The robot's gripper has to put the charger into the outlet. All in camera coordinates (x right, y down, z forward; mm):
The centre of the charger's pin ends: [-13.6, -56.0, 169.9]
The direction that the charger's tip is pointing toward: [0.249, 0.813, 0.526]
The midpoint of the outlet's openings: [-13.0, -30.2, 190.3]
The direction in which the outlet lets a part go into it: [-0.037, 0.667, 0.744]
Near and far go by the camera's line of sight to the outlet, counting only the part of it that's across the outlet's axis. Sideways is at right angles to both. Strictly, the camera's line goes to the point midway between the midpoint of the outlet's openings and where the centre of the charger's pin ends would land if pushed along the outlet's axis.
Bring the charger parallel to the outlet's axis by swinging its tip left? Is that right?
yes
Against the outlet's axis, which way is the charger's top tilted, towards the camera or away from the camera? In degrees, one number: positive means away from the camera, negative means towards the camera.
16.3
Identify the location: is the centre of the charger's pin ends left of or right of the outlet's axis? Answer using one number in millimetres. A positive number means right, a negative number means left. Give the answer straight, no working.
-1.5
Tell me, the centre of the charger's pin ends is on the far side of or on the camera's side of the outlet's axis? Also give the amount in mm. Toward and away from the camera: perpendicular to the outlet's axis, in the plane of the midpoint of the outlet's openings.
5.7 mm to the far side
